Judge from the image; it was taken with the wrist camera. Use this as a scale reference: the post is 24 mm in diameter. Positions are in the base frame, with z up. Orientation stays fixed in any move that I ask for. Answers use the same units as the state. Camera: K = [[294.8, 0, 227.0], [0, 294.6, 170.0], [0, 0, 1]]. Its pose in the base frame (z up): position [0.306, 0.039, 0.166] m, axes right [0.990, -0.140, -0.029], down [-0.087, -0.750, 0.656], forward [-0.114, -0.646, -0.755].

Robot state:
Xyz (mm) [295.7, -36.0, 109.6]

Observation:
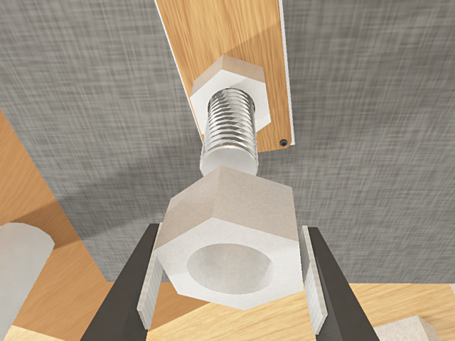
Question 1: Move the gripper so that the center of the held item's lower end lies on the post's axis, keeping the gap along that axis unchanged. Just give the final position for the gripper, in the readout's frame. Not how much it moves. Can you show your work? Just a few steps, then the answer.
Now at [295.7, -36.0, 109.6]
Move by [-3.0, -0.4, 0.0]
x: 295.7 - 3.0 = 292.7
y: -36.0 - 0.4 = -36.4
z: 109.6 + 0.0 = 109.6
Answer: [292.7, -36.4, 109.6]
